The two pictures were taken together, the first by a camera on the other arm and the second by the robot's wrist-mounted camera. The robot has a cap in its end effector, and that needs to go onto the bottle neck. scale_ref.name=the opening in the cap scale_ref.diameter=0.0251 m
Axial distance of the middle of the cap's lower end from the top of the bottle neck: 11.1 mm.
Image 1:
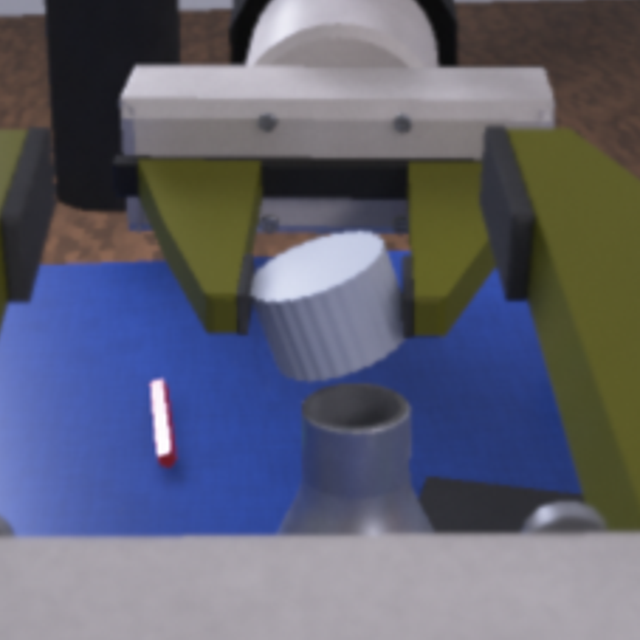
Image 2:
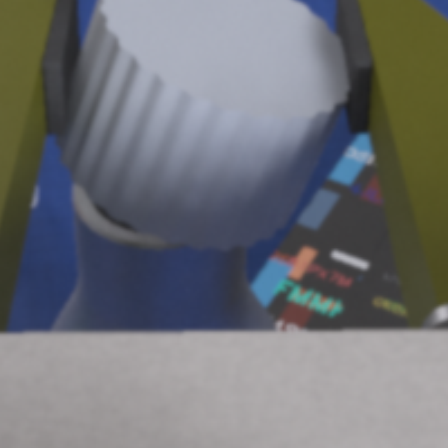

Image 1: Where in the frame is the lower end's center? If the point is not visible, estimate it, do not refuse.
(344, 343)
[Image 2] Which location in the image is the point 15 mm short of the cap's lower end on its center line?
(217, 63)
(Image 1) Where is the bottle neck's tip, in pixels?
(355, 405)
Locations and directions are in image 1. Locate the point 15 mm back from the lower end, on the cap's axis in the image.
(321, 283)
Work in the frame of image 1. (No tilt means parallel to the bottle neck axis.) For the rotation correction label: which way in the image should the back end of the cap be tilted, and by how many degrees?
Right, 18°
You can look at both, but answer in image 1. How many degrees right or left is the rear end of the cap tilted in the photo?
18° left.
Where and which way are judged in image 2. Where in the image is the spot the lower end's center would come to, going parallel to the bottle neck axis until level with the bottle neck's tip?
(178, 226)
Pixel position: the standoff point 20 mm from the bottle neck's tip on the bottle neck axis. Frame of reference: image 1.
(355, 320)
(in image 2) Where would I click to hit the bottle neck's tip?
(160, 185)
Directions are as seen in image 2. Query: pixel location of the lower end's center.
(177, 159)
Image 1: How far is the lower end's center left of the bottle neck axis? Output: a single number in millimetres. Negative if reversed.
+2
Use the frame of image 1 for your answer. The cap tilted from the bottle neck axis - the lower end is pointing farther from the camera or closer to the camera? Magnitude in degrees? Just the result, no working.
Farther, 1°
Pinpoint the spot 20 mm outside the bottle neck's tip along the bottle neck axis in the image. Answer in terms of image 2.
(157, 62)
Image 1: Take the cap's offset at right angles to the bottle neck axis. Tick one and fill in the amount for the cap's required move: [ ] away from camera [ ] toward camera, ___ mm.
Toward camera, 8 mm
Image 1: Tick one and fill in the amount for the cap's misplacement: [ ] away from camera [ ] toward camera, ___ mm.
Away from camera, 8 mm
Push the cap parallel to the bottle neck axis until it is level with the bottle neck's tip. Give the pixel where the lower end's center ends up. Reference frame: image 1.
(344, 389)
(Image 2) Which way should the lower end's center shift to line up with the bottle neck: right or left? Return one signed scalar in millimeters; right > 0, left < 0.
-2
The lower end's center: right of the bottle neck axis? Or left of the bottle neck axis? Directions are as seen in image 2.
Right
